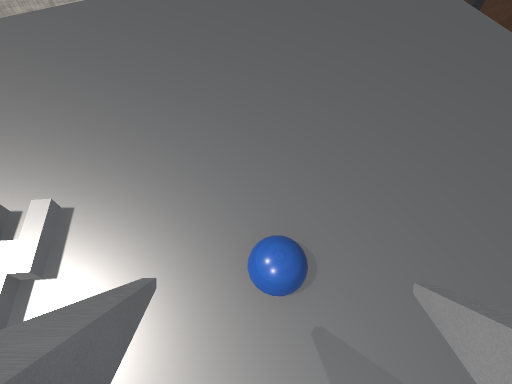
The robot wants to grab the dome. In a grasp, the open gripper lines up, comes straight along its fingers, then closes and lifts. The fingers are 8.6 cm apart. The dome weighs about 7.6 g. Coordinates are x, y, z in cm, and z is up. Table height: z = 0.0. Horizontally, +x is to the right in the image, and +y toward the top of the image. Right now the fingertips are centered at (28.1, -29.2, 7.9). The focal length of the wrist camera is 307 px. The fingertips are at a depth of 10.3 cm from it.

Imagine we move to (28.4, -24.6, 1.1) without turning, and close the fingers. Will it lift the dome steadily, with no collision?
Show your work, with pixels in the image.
Open fingertips: (204, 235) and (348, 238)
Their height above the table: 1.1 cm
Way in: clear.
The fingers overlap it by 1.0 cm from their tips.
They meet a corner or a slope.
That's too steep for friction to hold.
Answer: No.
